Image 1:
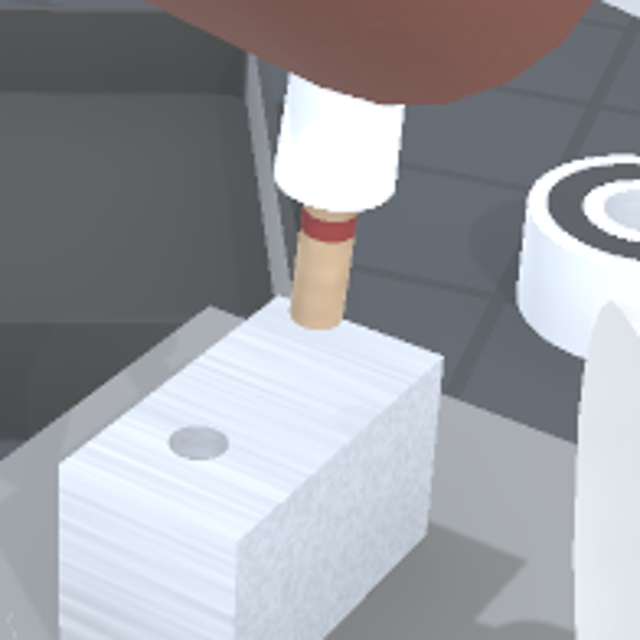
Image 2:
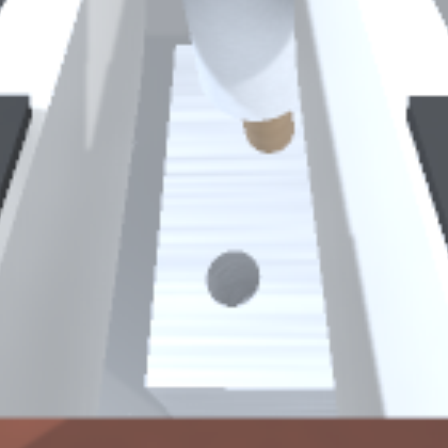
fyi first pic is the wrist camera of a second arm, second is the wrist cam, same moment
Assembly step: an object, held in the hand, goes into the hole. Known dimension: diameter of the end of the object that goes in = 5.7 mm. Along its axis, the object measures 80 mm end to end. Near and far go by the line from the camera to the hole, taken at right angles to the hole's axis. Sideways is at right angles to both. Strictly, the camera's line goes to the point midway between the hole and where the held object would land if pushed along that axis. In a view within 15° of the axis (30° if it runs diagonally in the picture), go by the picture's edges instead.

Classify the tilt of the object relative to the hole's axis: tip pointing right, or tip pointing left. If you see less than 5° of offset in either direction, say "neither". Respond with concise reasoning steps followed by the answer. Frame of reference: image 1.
Tip at (315,315)
20 mm back along its center line: (338,152)
If it were straight, that would be at (326,147)
The difference has a component of 11.8 px right
At about 9.9 px/mm, that's 11.8 / 9.9 = 1.2 mm
Its tail end leans asin(1.2 / 20) = 3° that way, so its tip points left
So: neither
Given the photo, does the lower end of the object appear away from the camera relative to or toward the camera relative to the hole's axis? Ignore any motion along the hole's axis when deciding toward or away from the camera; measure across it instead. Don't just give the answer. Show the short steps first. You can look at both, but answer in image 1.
Image 1: tip at (315,315), hole at (198,442)
Image 2: tip at (269,130), hole at (233,278)
Let g be the gap along the axis, d the offset away from image 1's camera, and s the offset to the right in image 1
s ≈ 11.7 mm
In image 1 it looks 13.7 mm out along the axis: 0.82 g + 0.57 d - 0.02 s = 13.7
In image 2 it looks 11.3 mm out along the axis: 0.34 g + 0.94 d - 0.02 s = 11.3
Solving: g = 11.3 mm, d = 8.2 mm
So: Away
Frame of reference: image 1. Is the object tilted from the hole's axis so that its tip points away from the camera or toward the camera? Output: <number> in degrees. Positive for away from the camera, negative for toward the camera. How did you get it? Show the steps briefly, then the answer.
Tip at (315,315)
20 mm back along its center line: (338,152)
If it were straight, that would be at (326,147)
The difference has a component of 4.2 px toward the camera
At about 4.54 px/mm, that's 4.2 / 4.54 = 0.9 mm
Its tail end leans asin(0.9 / 20) = 3° that way, so its tip points away from the camera
So: 3
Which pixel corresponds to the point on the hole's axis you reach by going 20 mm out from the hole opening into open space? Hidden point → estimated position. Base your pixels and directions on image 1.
(204,279)
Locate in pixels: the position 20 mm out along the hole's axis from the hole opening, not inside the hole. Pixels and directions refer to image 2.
(199,217)
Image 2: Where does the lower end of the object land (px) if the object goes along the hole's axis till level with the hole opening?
(284,168)
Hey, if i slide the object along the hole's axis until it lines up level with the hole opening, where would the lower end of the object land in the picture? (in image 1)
(310,405)
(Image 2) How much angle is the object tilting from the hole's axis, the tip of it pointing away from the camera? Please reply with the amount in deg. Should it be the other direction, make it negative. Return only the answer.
2
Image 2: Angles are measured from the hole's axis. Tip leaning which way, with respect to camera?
Away from the camera.
